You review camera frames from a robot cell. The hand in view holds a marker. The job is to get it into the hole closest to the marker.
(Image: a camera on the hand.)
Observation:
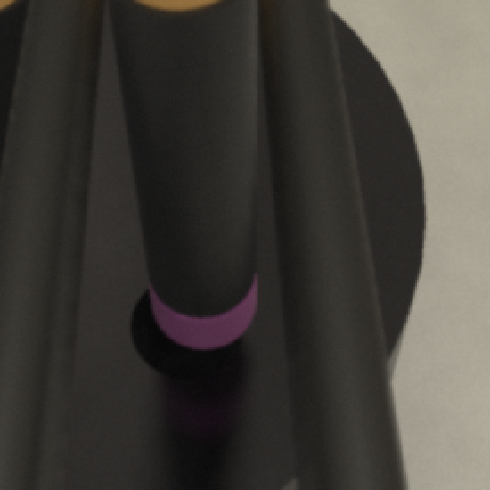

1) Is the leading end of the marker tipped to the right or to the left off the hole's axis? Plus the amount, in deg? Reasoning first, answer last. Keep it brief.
Leading end at (204, 301)
50 mm back along its center line: (191, 127)
If it were straight, that would be at (205, 115)
The difference has a component of 13.6 px to the left
At about 7.05 px/mm, that's 13.6 / 7.05 = 1.9 mm
Its rear end leans asin(1.9 / 50) = 2° that way, so its leading end points to the right
Answer: 2° right

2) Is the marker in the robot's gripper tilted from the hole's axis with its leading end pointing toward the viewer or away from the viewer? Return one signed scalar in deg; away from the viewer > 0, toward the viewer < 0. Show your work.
If it were straight, the marker would be seen about 30° from end-on
It's seen about 28° from end-on
Its rear end leans 30 - 28 = 2° toward the viewer, so its leading end points away from the viewer
Answer: 2

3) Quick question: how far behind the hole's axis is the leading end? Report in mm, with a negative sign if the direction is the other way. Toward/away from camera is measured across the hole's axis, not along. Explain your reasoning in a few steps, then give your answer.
Leading end at (204, 301), hole at (186, 324)
Gap along the axis ≈ 10.2 mm
Pushed straight in, it lands at (204, 331)
Its miss has a component of 6.5 px toward the viewer
Scale that way ≈ 5.08 px/mm
Offset = 6.5 / 5.08 = 1.3 mm
Answer: -1.3
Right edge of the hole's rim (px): (243, 324)
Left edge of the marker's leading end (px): (158, 302)
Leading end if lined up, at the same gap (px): (186, 294)
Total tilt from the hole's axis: 3°
